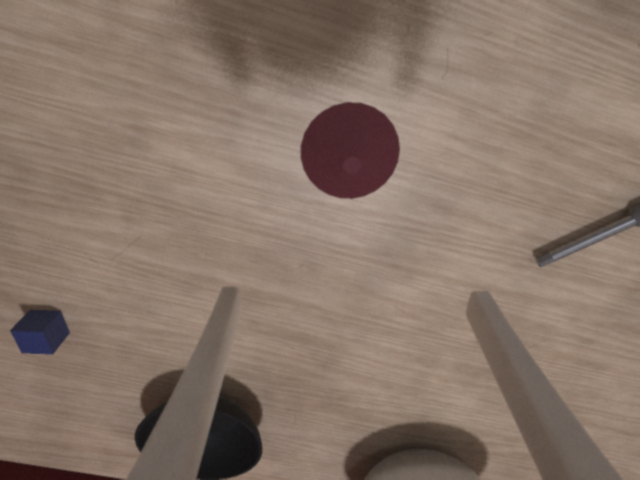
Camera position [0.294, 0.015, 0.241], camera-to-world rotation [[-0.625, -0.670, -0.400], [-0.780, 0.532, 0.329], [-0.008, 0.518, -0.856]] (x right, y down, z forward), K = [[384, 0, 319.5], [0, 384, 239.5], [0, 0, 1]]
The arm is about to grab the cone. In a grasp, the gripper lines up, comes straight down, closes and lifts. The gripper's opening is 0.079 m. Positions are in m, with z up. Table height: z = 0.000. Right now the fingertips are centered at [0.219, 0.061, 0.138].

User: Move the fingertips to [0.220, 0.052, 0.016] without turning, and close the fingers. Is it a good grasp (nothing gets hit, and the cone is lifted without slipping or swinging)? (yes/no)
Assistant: no

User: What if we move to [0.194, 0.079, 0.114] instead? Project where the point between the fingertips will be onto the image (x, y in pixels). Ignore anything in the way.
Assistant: [349, 318]

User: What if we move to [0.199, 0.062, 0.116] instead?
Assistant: [375, 296]

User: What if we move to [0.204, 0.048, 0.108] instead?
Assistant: [394, 260]

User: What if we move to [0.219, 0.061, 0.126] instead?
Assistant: [352, 280]
